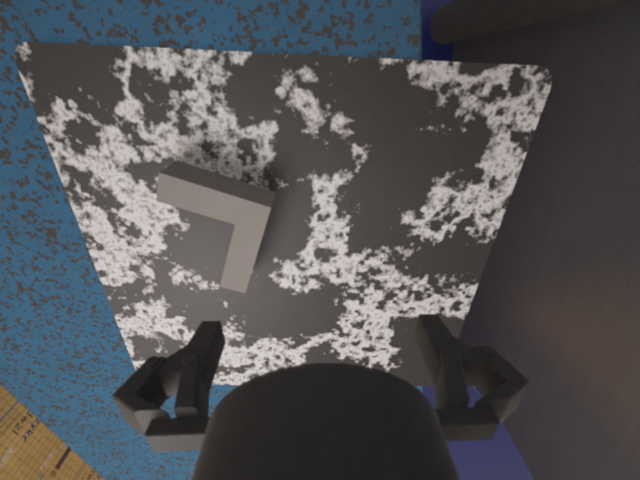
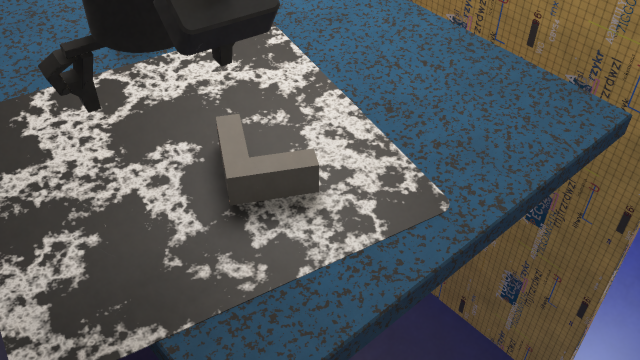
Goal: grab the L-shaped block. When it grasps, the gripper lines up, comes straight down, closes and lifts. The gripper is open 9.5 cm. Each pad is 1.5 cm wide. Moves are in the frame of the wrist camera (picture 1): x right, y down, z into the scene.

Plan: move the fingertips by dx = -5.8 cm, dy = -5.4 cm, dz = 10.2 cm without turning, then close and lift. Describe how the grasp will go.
It's held firmly, and lifts cleanly.

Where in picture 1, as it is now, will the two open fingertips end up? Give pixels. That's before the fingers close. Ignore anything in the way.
[193, 229] and [307, 226]

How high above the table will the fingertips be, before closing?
1.4 cm
